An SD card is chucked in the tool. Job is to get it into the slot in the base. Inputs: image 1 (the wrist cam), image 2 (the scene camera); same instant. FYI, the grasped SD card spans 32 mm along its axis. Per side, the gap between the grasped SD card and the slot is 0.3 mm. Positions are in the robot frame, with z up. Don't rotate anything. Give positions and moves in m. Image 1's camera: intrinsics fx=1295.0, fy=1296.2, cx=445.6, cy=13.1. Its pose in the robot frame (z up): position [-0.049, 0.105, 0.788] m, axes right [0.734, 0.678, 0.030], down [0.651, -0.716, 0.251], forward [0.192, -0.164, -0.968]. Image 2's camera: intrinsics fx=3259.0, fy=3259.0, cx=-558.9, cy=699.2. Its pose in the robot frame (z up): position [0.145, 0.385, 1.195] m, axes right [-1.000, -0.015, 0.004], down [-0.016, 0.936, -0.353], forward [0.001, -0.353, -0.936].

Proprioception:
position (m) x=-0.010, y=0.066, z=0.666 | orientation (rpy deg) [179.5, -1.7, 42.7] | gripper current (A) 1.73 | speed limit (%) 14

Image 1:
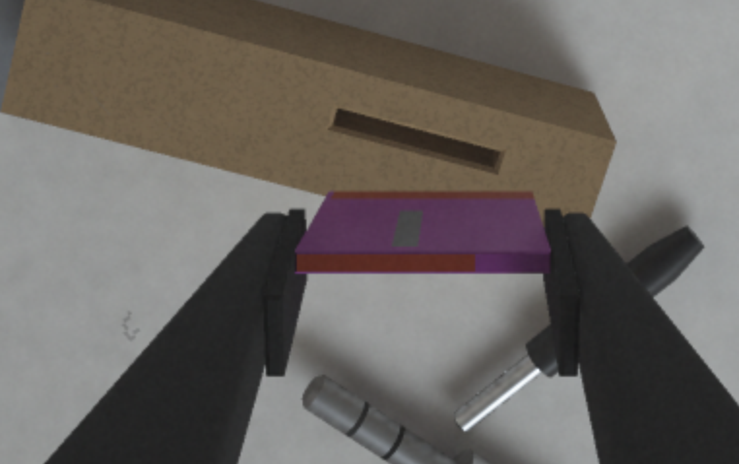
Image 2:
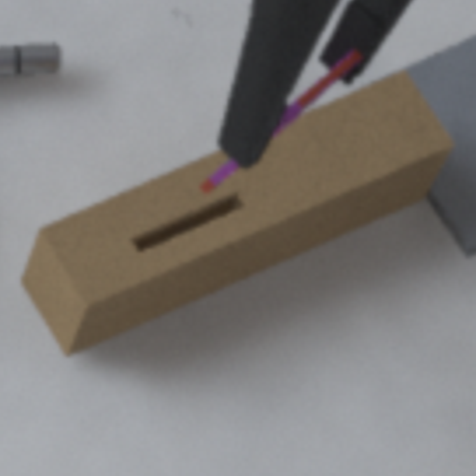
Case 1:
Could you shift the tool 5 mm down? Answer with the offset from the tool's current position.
x=0.000, y=0.000, z=-0.005
